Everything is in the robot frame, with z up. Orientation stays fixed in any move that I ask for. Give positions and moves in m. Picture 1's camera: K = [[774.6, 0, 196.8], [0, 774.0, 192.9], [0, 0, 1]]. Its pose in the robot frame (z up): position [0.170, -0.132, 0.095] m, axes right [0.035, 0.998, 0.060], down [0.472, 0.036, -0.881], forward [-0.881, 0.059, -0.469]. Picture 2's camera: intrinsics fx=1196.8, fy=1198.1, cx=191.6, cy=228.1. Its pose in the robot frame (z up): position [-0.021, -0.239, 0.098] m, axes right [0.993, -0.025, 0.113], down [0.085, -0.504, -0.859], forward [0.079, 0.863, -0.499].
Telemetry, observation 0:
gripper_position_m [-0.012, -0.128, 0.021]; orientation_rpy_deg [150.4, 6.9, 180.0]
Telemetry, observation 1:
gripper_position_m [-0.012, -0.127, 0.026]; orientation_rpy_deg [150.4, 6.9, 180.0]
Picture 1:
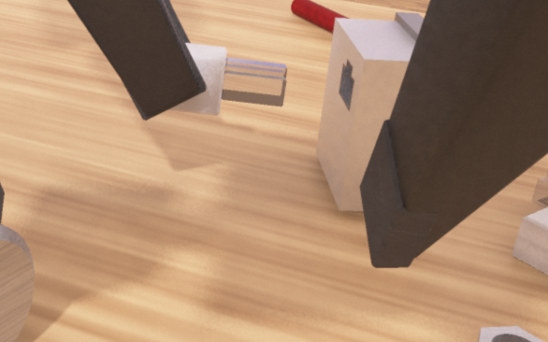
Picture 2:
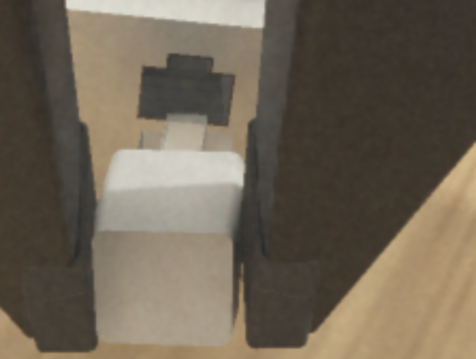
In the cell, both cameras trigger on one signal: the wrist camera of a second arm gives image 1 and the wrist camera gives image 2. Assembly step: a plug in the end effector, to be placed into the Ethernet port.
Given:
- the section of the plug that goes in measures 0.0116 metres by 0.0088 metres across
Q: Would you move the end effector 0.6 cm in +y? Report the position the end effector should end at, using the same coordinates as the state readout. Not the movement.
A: [-0.012, -0.121, 0.026]
